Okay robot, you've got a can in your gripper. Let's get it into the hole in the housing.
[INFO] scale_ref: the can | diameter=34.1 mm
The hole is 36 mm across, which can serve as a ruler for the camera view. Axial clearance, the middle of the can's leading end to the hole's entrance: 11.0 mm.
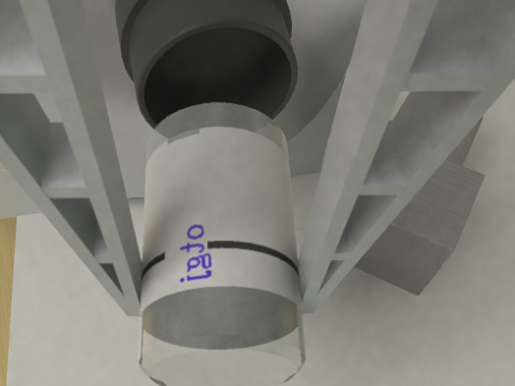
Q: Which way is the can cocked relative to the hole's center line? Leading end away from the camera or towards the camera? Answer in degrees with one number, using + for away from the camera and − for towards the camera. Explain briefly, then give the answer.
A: If it were straight, the can would be seen about 51° from end-on
It's seen about 50° from end-on
Its tail end leans 51 - 50 = 1° towards the camera, so its leading end points away from the camera
Answer: 1
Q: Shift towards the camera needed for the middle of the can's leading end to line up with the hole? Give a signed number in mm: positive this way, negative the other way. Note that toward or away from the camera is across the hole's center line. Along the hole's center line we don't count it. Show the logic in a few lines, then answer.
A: Leading end at (217, 147), hole at (218, 91)
Gap along the axis ≈ 11.0 mm
Pushed straight in, it lands at (209, 113)
Its miss has a component of 19.1 px away from the camera
Scale that way ≈ 2.92 px/mm
Offset = 19.1 / 2.92 = 6.5 mm
Answer: 6.5
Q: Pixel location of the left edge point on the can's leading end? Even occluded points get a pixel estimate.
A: (157, 155)
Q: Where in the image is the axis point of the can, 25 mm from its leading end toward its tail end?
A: (219, 235)
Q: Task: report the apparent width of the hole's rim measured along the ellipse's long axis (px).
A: 150
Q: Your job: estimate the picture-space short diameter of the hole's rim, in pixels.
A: 110
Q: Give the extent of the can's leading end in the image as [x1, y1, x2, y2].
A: [155, 102, 278, 184]
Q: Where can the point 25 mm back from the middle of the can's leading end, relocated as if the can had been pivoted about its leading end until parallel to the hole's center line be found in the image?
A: (236, 234)
